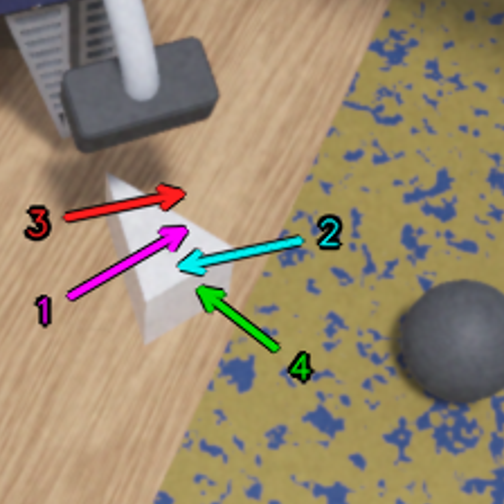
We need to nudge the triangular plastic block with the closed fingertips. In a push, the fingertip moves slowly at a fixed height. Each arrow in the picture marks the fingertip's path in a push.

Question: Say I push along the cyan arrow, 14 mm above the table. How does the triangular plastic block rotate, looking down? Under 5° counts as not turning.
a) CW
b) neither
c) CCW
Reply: a
